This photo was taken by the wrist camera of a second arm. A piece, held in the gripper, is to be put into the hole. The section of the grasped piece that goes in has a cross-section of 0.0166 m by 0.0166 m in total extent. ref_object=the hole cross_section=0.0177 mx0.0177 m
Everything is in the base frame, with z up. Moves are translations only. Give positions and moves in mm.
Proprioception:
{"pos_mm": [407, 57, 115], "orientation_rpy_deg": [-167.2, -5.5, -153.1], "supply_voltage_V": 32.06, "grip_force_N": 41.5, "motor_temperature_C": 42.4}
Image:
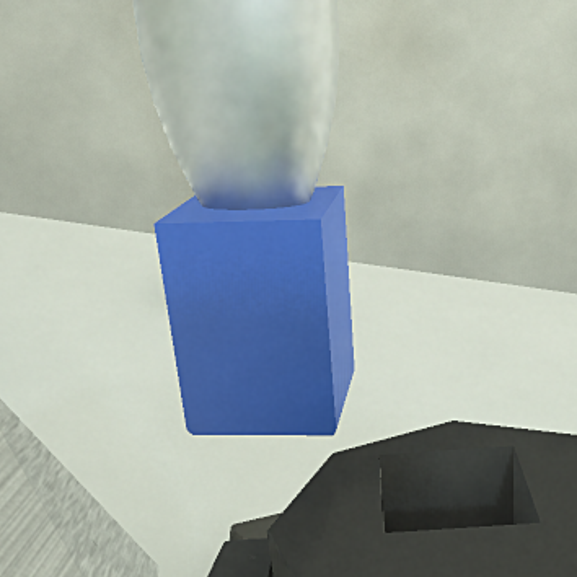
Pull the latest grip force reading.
41.5 N

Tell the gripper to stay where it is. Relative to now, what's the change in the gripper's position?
[0, 0, 0]
